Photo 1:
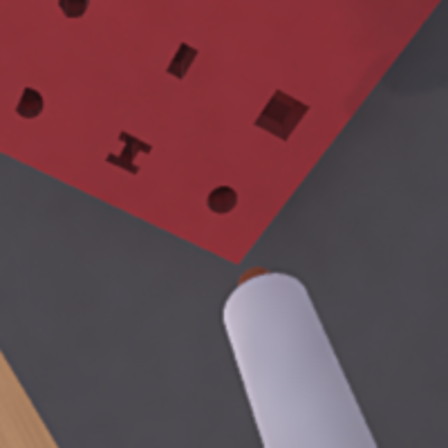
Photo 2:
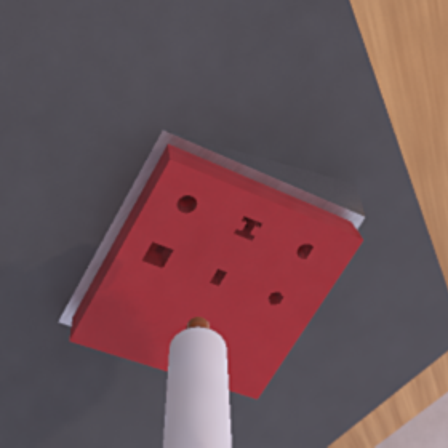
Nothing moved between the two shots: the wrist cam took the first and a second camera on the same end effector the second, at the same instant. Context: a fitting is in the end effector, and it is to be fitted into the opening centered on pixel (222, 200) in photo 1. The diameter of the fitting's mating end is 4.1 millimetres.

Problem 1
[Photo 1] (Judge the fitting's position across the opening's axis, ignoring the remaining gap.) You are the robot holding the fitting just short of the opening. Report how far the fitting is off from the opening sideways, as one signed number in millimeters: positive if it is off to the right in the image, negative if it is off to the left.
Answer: +2.5 mm
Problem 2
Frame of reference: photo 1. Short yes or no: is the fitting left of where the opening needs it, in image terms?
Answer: No
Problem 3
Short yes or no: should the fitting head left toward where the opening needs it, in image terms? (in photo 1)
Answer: Yes
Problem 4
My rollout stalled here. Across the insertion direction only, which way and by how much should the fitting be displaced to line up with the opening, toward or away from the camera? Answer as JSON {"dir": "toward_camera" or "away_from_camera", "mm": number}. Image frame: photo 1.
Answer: {"dir": "away_from_camera", "mm": 6.0}
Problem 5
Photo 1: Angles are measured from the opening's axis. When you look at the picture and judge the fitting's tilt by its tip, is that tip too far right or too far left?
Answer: The tip is too far left.
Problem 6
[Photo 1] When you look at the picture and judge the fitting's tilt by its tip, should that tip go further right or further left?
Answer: The tip should go further right.
